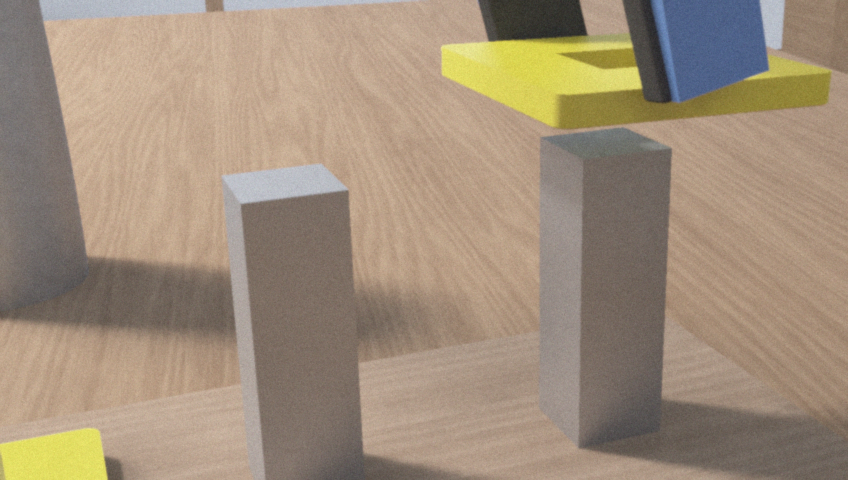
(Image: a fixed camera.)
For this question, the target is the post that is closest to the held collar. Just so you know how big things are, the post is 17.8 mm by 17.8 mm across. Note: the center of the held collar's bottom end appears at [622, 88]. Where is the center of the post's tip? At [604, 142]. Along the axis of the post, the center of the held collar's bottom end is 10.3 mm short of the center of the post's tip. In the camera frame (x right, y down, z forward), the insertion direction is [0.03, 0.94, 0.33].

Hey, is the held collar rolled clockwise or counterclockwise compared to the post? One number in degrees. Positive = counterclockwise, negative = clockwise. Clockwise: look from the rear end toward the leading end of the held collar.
1
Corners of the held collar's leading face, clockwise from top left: [437, 74], [669, 57], [834, 104], [558, 131]
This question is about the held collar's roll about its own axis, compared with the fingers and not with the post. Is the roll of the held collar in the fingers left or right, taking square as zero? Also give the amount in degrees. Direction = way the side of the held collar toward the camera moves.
1 degree right
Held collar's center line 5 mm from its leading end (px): [623, 60]
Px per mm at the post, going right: 5.5
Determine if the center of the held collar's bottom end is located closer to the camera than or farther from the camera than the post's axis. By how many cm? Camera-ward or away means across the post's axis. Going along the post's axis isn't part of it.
0.11 cm closer
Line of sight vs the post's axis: 76 degrees
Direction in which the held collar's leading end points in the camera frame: [0.01, 0.95, 0.32]
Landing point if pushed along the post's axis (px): [620, 144]
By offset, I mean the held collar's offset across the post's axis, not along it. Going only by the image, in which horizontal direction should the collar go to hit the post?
Leftward
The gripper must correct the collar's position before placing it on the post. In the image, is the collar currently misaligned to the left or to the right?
To the right
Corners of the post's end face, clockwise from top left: [539, 137], [623, 127], [672, 148], [583, 159]
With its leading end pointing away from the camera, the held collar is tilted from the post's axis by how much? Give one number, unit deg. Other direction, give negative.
-1
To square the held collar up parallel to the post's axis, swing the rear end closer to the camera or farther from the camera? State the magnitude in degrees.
1 degree closer
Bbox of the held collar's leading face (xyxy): [437, 57, 834, 131]
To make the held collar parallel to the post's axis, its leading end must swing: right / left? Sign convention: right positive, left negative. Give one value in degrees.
1
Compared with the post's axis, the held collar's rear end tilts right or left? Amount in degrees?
1 degree right
